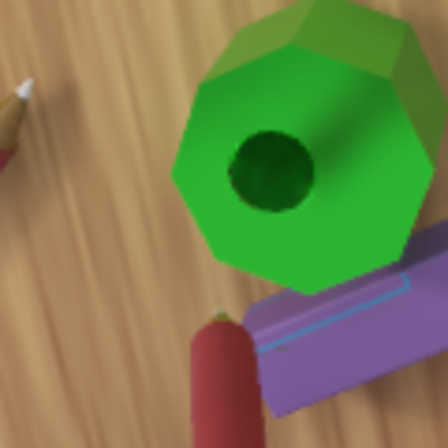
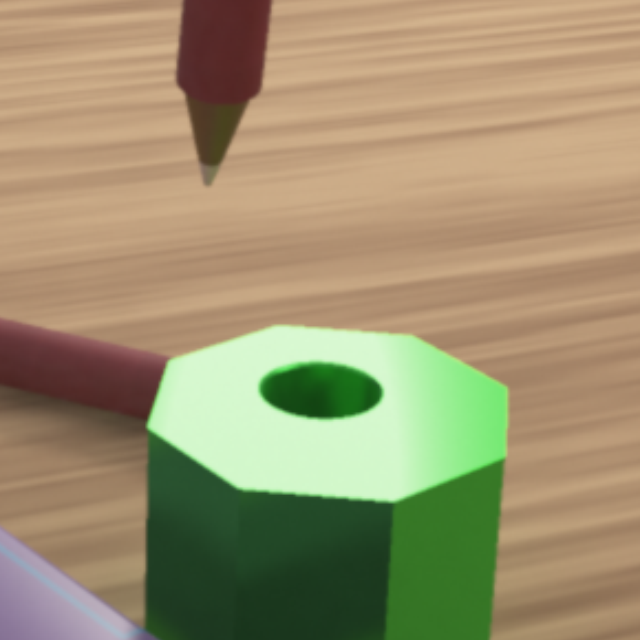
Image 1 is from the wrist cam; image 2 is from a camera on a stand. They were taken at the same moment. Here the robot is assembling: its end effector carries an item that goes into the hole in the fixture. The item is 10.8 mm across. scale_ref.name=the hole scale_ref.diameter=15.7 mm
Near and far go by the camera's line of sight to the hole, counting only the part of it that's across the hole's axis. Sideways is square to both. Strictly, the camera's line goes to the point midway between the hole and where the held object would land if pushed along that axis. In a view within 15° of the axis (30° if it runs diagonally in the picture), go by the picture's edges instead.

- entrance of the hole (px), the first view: [273, 173]
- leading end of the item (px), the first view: [219, 311]
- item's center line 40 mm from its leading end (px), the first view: [227, 422]
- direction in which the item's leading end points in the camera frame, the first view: [-0.04, -0.36, 0.93]
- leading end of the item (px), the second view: [207, 184]
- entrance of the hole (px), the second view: [320, 389]
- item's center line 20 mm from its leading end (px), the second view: [222, 51]
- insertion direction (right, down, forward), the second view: [-0.04, 0.93, 0.35]
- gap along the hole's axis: 28.2 mm
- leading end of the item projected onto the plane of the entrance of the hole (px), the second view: [201, 382]
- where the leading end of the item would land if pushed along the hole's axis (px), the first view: [250, 247]
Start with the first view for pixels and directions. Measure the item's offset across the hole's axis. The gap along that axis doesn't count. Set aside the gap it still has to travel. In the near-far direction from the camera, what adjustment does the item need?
Move it nearer the camera.
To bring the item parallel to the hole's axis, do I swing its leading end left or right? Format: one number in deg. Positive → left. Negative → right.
-11.7
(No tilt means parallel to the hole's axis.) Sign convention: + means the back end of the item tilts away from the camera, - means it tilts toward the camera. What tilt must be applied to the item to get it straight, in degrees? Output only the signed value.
+6.6
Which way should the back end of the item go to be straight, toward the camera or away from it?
Away from the camera, by 6.6°.
